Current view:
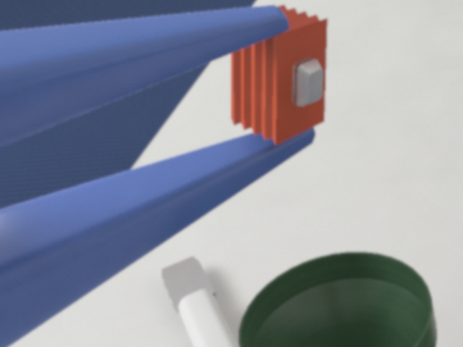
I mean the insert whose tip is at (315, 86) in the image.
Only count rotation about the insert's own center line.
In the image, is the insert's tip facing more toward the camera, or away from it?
Toward

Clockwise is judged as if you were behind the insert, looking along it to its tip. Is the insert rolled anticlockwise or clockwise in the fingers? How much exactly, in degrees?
18° anticlockwise

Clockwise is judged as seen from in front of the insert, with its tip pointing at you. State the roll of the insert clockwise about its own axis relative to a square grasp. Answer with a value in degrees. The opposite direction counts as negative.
+18
